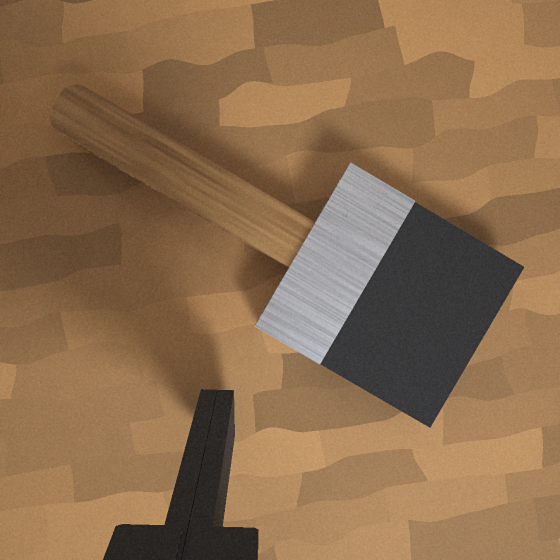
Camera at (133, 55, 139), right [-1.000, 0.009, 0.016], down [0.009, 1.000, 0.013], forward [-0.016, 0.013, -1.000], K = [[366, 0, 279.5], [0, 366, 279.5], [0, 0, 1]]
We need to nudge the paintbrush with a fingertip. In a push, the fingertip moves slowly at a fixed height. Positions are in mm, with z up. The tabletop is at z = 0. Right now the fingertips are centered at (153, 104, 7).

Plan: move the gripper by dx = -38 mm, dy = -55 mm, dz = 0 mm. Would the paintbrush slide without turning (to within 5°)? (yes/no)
yes

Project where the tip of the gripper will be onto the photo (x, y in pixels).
(322, 260)
